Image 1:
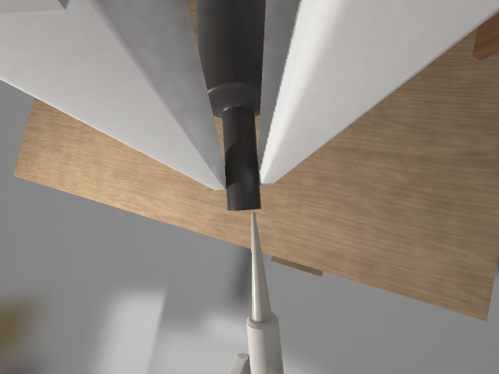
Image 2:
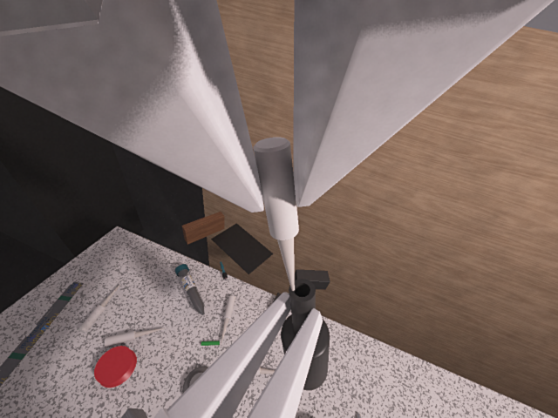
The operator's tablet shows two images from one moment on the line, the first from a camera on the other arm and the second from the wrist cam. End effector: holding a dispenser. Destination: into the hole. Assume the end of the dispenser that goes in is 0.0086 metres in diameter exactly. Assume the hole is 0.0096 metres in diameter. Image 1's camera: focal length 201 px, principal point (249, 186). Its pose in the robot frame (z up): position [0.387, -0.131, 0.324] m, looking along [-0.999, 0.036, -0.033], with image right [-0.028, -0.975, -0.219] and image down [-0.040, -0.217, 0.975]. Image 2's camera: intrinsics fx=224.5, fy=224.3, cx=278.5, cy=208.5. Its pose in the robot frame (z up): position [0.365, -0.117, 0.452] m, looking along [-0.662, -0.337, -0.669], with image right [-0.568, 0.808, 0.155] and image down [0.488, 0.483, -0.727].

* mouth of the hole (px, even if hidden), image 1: (244, 209)
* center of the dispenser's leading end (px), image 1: (253, 212)
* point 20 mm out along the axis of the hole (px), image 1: (247, 253)
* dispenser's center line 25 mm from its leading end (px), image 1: (258, 270)
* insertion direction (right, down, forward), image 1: [-0.07, -0.99, 0.08]
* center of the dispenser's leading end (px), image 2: (293, 289)
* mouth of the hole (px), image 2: (301, 289)
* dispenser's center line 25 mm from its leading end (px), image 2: (288, 260)
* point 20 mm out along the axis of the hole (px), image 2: (300, 266)
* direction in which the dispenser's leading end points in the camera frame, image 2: [0.13, 0.81, 0.57]
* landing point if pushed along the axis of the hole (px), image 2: (293, 290)
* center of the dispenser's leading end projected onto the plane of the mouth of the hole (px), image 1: (253, 209)
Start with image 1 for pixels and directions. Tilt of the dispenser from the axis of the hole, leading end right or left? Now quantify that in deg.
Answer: left, 1.1 deg
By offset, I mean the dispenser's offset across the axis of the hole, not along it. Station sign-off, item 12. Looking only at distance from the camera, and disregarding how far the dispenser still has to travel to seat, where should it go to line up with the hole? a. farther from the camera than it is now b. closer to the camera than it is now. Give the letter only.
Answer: a
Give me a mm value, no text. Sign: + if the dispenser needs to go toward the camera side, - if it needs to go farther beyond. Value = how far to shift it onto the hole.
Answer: -3.4
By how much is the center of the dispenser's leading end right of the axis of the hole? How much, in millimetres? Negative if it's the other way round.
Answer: 3.9
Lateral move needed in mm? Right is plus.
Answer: -3.9 mm
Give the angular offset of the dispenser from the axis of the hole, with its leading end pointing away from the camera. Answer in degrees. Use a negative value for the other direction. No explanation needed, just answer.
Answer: 1.0
